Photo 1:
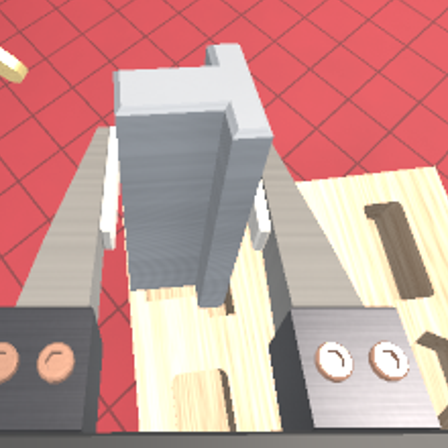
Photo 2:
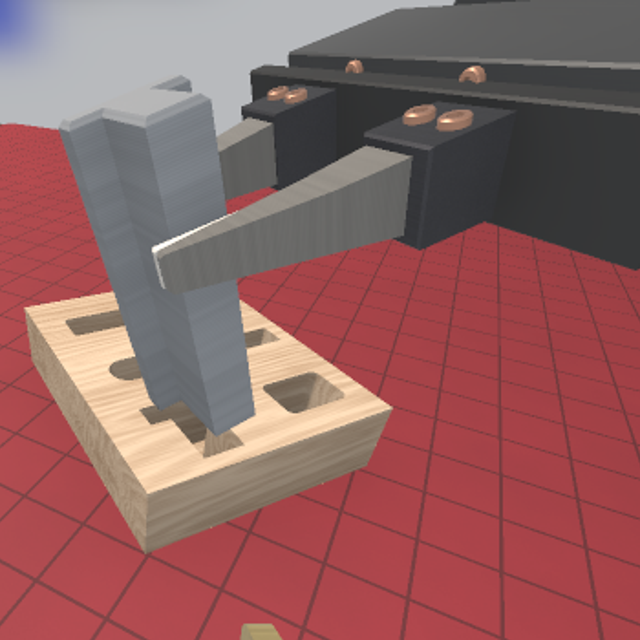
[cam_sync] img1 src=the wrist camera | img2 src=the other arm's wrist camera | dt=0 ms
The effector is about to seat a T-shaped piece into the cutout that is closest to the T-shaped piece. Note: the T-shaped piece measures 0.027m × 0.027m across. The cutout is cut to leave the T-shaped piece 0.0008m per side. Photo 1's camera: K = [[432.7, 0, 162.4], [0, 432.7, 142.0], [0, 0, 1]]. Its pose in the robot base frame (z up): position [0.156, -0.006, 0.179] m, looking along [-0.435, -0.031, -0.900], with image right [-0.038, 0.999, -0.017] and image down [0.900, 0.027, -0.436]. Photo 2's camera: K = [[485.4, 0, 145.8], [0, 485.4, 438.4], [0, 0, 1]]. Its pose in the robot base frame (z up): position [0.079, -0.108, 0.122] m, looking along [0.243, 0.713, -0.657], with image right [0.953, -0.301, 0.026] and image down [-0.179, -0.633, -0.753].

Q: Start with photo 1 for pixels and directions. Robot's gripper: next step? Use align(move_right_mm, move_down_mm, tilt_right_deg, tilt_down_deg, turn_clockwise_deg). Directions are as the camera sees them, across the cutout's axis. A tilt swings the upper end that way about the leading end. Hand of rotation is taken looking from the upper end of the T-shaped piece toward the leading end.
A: align(4.7, -0.2, -2, 17, -1)
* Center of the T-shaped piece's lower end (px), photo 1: (172, 269)
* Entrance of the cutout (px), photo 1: (185, 274)
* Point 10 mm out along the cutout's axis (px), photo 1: (186, 269)
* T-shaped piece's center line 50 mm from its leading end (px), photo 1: (179, 171)
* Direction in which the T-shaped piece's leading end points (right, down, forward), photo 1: [-0.02, 0.67, 0.74]
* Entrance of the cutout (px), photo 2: (199, 423)
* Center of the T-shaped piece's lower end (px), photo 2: (210, 403)
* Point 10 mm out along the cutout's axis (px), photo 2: (203, 397)
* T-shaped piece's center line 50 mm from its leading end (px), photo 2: (173, 237)
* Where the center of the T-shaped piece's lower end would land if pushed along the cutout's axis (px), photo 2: (206, 432)
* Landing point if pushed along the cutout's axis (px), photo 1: (172, 275)
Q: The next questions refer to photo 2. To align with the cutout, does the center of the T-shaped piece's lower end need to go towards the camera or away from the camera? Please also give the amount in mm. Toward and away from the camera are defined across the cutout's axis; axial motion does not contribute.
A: Away, 4 mm
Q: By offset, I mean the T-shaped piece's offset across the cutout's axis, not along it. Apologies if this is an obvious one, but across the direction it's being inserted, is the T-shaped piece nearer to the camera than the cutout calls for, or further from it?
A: nearer
